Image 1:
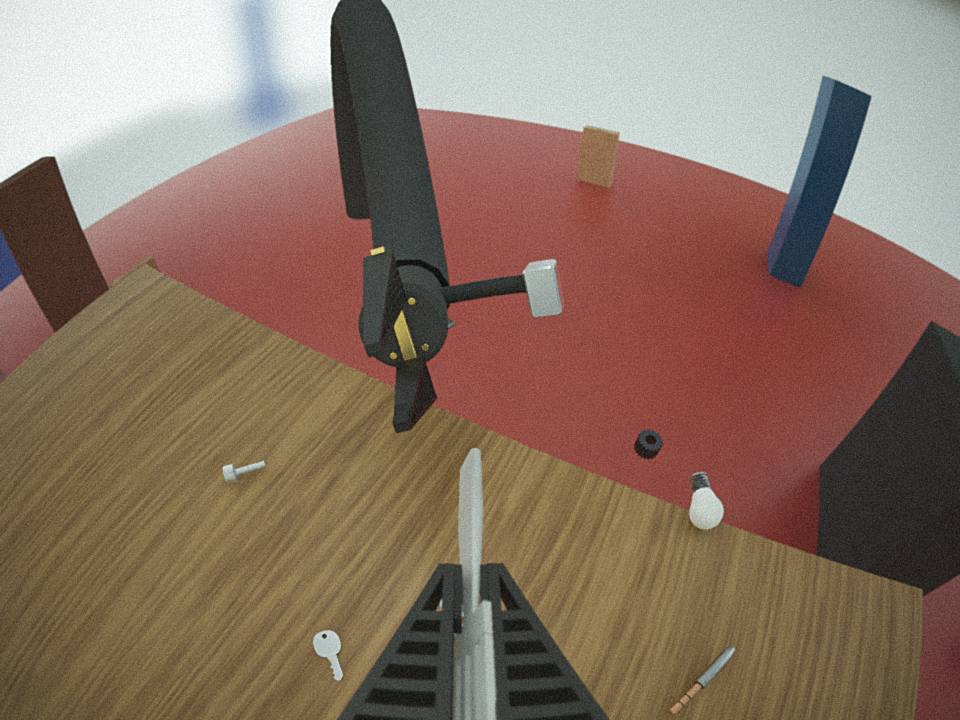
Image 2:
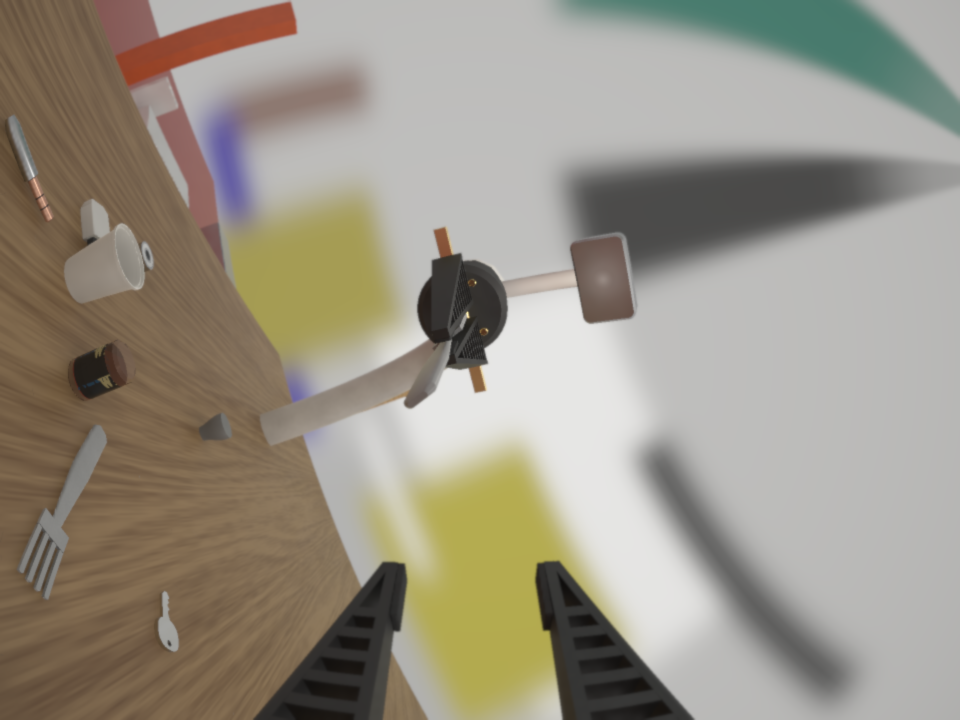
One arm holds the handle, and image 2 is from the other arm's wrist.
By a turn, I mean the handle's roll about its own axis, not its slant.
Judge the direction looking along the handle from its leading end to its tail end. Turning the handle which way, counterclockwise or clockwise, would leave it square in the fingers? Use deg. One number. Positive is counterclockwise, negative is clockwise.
-25
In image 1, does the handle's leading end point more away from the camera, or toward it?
away
